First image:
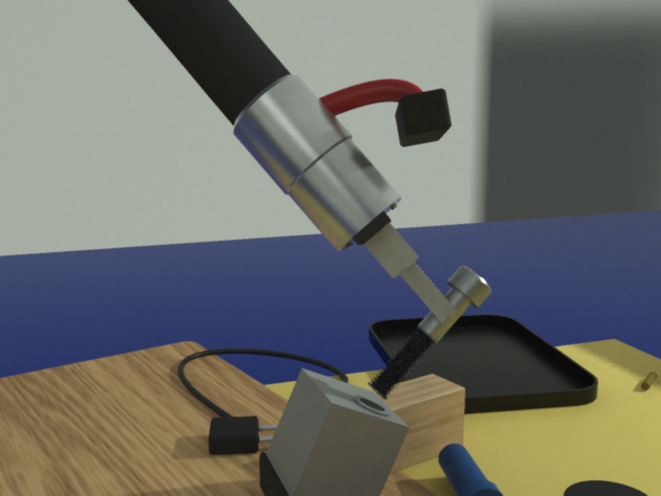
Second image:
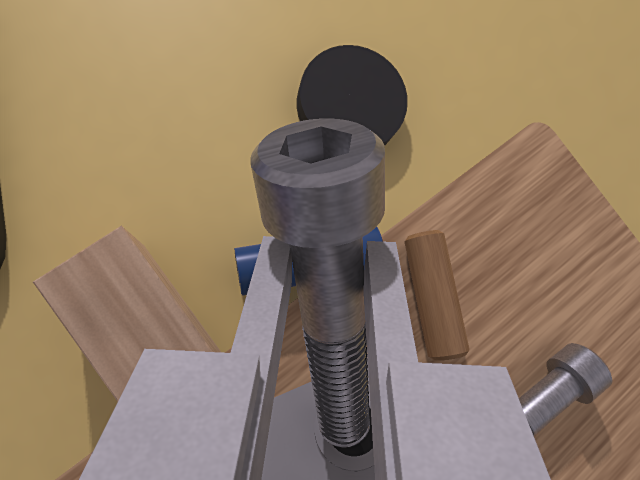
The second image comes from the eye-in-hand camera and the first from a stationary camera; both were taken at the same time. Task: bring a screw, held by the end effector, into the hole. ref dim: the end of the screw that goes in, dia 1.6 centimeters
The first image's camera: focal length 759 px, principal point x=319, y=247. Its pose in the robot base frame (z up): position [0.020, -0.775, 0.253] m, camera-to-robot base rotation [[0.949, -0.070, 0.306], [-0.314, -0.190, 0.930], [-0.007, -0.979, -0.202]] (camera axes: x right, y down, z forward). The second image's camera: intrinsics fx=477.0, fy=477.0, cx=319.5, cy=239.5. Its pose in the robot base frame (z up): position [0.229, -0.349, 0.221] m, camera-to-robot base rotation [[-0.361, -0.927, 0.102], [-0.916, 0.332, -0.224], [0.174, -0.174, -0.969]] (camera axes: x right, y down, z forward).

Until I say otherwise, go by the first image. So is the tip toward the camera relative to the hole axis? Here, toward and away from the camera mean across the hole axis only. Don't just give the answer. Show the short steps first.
The first image: tip at x=376, y=391, hole at x=372, y=404
The second image: tip at x=344, y=423, hole at x=353, y=427
Let g be the gap along the axis, d the offset away from the first image's camera, and s the offset to the right in the first image
s ≈ -0.8 mm
In the first image it looks 8.2 mm out along the axis: 0.98 g + 0.22 d = 8.2
In the second image it looks -2.9 mm across the axis (right is positive): -0.97 d - 0.25 s = -2.9
Solving: g = 7.6 mm, d = 3.2 mm
Answer: no
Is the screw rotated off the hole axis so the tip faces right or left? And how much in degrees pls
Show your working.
Tip at x=376, y=391
50 mm back along its center line: x=430, y=330
If it were straight, that would be at x=408, y=317
The difference has a component of 25.6 px right
At about 1.65 px/mm, that's 25.6 / 1.65 = 15.5 mm
Its rear end leans asin(15.5 / 50) = 18° that way, so its tip points left
Answer: 18 degrees left
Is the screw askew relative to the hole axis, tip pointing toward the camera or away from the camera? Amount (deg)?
8 degrees toward
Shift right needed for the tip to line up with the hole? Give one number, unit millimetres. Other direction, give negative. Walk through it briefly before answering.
Tip at x=376, y=391, hole at x=372, y=404
Gap along the axis ≈ 7.7 mm
Pushed straight in, it lands at x=371, y=403
Its miss has a component of 1.3 px left
Scale that way ≈ 1.65 px/mm
Offset = 1.3 / 1.65 = 0.8 mm
Answer: +0.8
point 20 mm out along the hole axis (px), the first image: x=385, y=374
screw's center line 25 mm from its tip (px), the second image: x=339, y=373
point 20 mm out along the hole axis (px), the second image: x=357, y=412
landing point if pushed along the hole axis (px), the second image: x=343, y=429
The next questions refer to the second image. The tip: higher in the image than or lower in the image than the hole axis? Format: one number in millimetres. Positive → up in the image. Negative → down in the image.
-0.4
